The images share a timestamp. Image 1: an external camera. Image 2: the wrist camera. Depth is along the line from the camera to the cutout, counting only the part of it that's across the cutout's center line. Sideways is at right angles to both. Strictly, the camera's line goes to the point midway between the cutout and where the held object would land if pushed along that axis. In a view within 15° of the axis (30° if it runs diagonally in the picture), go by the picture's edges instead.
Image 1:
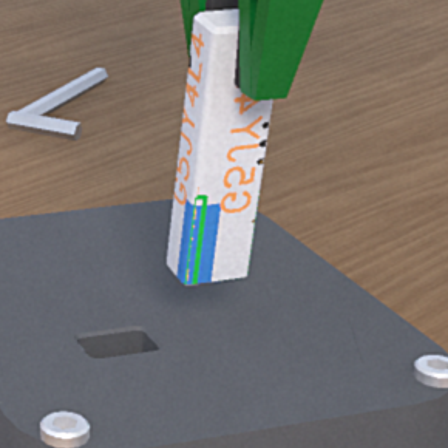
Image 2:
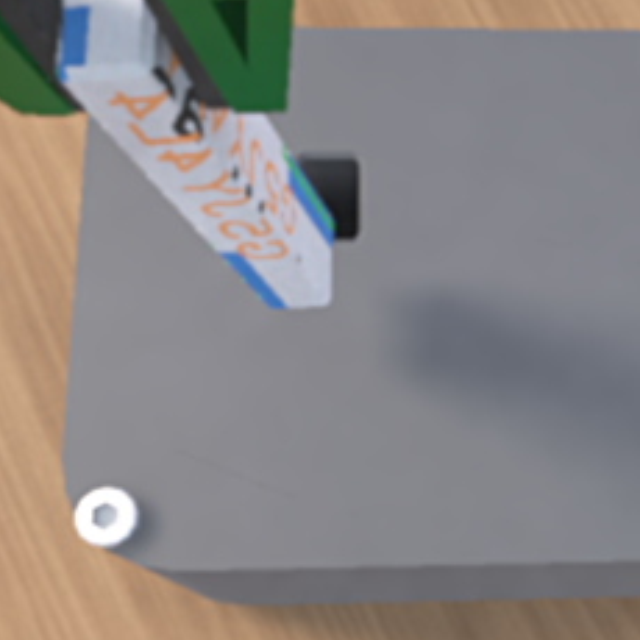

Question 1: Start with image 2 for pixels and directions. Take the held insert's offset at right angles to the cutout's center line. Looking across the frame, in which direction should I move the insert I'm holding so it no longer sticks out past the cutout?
To the right.
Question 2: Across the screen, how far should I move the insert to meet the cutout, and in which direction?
5.3 mm to the right
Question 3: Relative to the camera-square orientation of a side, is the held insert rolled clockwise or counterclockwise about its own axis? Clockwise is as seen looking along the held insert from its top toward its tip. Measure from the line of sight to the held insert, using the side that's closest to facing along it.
Clockwise
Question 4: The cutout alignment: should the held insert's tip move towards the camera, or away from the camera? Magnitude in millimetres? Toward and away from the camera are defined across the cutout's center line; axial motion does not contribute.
Away, 11.3 mm
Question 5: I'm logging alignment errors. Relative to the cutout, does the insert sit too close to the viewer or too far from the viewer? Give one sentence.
It sits too close to the viewer.
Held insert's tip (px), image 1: (206, 272)
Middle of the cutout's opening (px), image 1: (118, 341)
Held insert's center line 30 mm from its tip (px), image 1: (231, 73)
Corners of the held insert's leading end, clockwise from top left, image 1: (170, 266), (225, 259), (243, 278), (185, 286)
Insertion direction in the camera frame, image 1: [0.01, 0.94, 0.34]
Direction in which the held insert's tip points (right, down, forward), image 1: [-0.02, 0.89, 0.45]
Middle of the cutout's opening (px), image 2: (328, 197)
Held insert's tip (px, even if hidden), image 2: (301, 264)
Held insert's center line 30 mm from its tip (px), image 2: (159, 79)
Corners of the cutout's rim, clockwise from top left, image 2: (297, 155), (360, 155), (358, 239), (295, 239)
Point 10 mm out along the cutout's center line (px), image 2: (309, 147)
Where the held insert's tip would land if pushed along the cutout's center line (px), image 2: (319, 302)
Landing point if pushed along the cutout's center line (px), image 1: (202, 332)
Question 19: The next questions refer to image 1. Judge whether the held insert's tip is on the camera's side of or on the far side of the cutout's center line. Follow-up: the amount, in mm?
Far side, 4.7 mm
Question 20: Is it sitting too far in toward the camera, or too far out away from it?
Too far out away from it
